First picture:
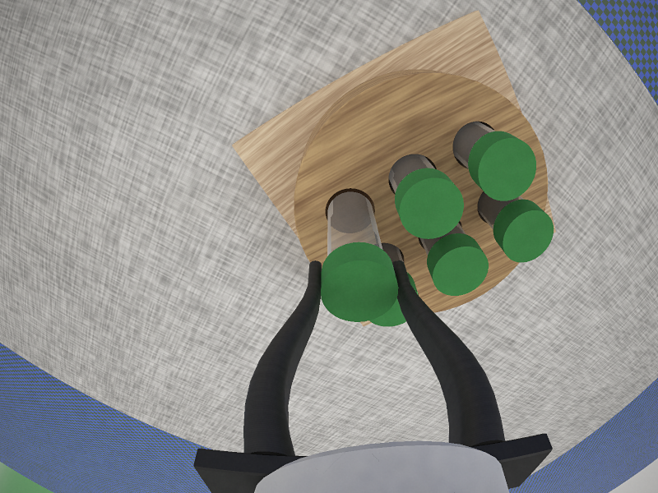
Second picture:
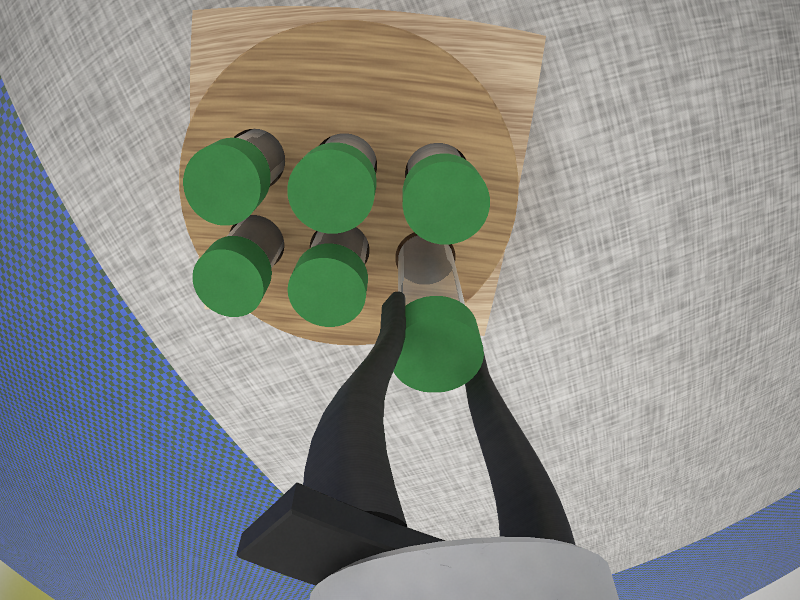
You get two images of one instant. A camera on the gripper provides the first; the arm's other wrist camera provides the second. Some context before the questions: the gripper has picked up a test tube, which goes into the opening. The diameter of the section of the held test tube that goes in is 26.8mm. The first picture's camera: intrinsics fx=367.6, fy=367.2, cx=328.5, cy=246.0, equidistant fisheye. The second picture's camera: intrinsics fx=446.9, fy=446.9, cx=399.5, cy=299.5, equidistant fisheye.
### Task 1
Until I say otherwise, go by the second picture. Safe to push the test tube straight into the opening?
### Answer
Yes. It's lined up and straight, so push it straight in.
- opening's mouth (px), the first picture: (350, 211)
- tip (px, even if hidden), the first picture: (350, 212)
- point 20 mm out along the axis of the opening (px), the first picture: (352, 226)
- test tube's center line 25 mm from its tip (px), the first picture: (352, 231)
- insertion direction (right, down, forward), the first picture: [0.00, -0.51, 0.86]
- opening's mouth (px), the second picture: (425, 258)
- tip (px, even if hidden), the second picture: (425, 258)
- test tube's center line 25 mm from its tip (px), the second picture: (428, 283)
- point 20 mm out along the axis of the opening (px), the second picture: (427, 276)
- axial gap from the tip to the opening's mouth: 1 mm
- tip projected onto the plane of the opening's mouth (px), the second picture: (425, 258)
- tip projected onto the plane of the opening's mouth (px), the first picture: (350, 211)
